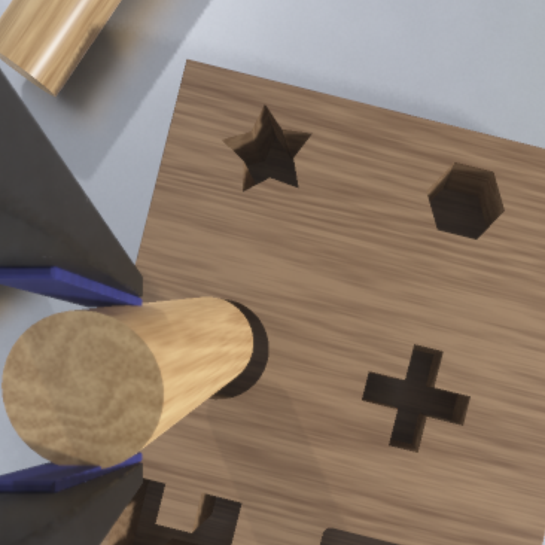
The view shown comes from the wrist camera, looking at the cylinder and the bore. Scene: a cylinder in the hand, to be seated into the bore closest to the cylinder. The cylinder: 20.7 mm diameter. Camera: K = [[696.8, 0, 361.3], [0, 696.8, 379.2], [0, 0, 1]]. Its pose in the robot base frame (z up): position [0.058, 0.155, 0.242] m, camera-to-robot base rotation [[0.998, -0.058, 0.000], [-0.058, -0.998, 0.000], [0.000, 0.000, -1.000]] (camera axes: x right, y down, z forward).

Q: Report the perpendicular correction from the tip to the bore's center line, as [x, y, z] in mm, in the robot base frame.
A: [-0.2, -1.2, 0.0]
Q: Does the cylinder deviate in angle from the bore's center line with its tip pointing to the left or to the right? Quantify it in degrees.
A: Left, 0.1°
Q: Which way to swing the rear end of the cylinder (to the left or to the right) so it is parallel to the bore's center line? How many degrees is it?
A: Left, 0.1°
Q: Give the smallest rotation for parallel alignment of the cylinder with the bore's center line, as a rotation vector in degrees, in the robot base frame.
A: [-8, 0, 0]
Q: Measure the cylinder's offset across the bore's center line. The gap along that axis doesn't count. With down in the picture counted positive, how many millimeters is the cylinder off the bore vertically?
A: -1.2 mm
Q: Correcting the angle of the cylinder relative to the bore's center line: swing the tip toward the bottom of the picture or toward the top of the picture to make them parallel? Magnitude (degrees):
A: Down, 8.0°
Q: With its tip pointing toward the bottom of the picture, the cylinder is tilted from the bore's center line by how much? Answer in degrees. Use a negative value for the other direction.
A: -8.0
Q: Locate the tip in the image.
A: [208, 341]
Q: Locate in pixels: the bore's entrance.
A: [218, 348]
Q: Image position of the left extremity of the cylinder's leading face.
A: [164, 341]
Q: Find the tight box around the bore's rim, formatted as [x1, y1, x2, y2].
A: [168, 298, 268, 399]
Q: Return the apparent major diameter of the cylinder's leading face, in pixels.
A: 90 px
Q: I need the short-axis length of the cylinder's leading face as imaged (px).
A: 86 px
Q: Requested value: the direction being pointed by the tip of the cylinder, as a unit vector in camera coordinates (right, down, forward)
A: [0.00, -0.14, 0.99]
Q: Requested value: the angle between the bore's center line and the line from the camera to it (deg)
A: 11.9°
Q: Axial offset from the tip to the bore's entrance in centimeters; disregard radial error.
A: Can't tell exactly when looking along the axis: roughly 0.60 to 2.40 cm. A side view would settle it.
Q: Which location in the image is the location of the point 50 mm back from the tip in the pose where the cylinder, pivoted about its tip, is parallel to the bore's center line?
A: [141, 324]
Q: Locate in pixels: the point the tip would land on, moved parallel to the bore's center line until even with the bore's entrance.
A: [218, 344]
